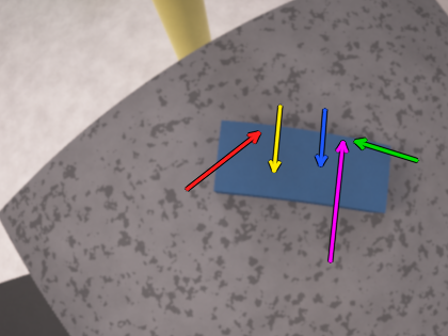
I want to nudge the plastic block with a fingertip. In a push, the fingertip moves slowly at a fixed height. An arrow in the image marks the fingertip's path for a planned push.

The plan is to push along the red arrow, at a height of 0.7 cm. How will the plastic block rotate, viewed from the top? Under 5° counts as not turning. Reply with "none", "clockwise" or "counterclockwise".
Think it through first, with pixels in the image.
The push goes from (187, 189) to (258, 133).
In the image, it goes mostly right.
The center of mass is at (303, 167).
The push's line passes above the center of mass.
Pushing right, above the center of mass, turns it clockwise.
Answer: clockwise
